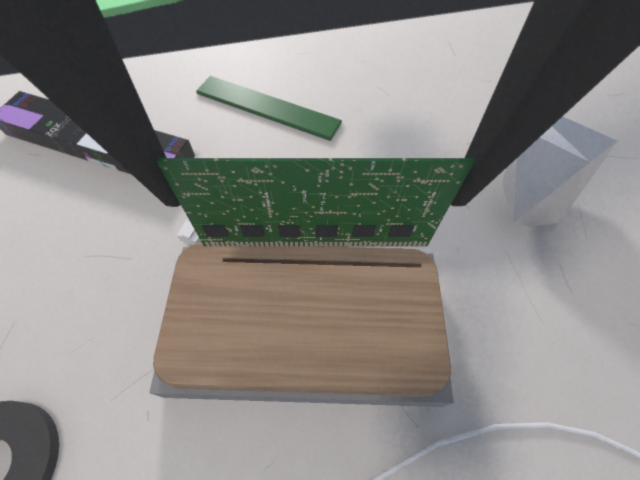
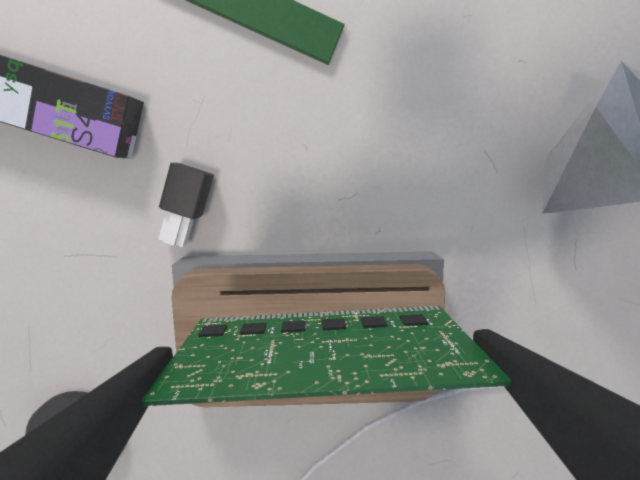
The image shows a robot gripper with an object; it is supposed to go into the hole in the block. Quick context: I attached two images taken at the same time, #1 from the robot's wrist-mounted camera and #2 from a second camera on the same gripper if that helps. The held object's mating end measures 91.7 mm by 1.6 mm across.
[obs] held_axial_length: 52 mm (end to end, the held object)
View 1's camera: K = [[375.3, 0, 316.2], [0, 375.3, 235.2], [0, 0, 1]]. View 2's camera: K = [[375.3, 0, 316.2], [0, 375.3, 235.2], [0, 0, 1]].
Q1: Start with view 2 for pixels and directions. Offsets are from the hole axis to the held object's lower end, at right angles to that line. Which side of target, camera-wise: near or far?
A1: Far.

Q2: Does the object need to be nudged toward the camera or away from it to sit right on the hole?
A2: Toward it

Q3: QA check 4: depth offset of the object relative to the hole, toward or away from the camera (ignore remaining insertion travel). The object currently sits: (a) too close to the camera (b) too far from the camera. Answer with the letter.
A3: b

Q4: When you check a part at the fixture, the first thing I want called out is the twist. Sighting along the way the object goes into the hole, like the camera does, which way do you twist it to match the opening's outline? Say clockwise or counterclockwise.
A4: clockwise

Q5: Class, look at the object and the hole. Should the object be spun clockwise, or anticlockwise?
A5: clockwise

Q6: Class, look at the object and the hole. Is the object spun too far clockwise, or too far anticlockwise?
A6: anticlockwise

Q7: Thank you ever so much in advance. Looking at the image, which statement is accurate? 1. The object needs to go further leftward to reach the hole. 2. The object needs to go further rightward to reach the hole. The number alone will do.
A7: 2

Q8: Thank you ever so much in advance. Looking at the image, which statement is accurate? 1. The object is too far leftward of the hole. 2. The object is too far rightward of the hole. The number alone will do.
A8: 1

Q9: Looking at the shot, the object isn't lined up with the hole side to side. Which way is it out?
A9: Left
